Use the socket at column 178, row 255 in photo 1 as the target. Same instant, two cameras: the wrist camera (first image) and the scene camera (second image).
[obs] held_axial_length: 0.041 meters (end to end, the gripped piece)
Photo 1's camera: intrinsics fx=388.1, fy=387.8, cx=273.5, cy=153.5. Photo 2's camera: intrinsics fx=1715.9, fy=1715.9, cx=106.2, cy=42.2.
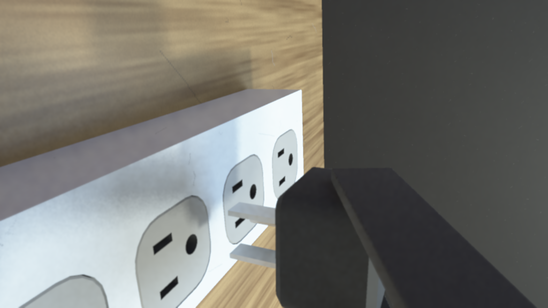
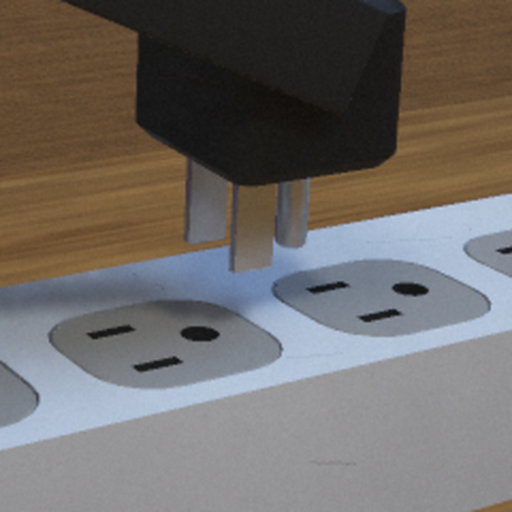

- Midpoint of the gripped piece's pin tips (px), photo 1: (242, 222)
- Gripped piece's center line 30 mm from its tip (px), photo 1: (344, 241)
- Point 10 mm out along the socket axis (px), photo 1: (211, 262)
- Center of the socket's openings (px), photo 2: (164, 341)
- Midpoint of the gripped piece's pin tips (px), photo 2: (256, 250)
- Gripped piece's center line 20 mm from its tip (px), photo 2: (263, 119)
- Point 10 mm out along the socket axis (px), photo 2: (167, 274)
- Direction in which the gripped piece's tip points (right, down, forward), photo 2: [-0.03, 0.97, 0.25]
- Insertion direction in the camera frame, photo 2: [-0.02, 0.97, 0.23]
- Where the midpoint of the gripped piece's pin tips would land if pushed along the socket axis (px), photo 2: (253, 313)
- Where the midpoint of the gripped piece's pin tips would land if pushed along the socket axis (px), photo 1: (212, 217)
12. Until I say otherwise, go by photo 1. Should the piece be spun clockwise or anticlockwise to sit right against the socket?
anticlockwise
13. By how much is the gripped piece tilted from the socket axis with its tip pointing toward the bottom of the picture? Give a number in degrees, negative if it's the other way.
-1
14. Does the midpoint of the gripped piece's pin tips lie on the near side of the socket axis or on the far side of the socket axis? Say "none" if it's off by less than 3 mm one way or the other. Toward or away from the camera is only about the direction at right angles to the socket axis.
Far side
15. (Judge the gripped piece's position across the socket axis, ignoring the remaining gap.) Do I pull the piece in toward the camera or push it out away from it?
Pull it in toward the camera, 13 mm.
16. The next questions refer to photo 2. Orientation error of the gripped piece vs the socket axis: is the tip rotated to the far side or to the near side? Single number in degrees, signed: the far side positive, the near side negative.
1
